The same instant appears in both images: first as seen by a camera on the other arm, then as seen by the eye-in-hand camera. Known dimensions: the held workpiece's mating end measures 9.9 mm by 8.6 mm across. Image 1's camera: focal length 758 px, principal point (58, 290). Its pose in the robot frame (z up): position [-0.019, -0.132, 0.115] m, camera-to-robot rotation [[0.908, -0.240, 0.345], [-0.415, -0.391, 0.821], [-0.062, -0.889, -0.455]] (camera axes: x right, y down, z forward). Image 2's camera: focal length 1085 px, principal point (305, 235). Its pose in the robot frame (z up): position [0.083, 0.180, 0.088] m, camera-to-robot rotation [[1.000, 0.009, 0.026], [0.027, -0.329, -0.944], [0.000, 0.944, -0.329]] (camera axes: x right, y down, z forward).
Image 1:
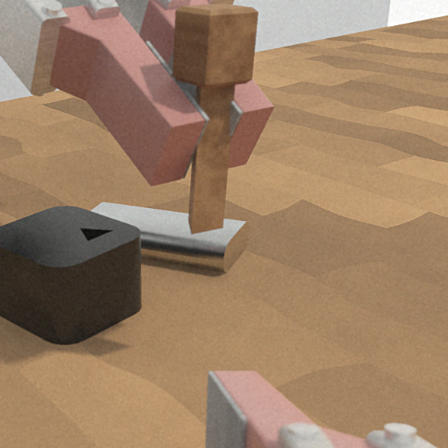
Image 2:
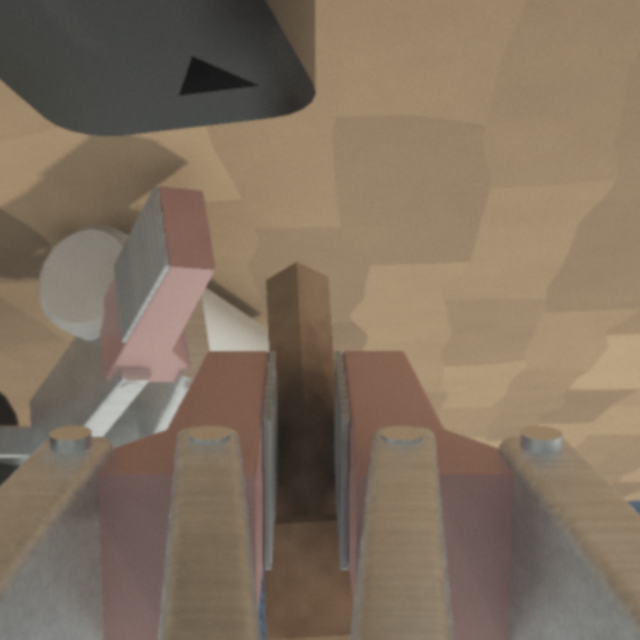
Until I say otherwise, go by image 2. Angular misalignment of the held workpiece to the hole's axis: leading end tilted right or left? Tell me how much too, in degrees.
left, 3°
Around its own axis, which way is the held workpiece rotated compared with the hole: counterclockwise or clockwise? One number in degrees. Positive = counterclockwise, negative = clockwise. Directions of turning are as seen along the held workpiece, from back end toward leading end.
-15
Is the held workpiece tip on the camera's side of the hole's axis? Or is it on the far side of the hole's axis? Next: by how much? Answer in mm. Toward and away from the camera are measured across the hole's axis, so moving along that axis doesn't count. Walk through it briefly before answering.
Image 2: leading end at (297, 272), hole at (210, 79)
Image 1: leading end at (200, 227), hole at (93, 233)
Let g be the gap along the axis, d the offset away from image 2's camera, and s the offset to the right in image 2
s ≈ 12.4 mm
In image 2 it looks 29.0 mm out along the axis: 0.89 g + 0.46 d - 0.02 s = 29.0
In image 1 it looks 0.1 mm out along the axis: 0.92 g - 0.35 d + 0.16 s = 0.1
Solving: g = 12.8 mm, d = 38.9 mm
Final answer: far side, 38.9 mm
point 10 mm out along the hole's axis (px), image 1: (92, 202)
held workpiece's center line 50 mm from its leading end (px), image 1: (215, 24)
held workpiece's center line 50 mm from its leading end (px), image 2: (314, 614)
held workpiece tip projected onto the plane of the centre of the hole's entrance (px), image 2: (297, 195)
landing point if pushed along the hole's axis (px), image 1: (199, 272)
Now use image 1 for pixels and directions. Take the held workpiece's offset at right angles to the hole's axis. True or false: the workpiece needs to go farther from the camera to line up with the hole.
True
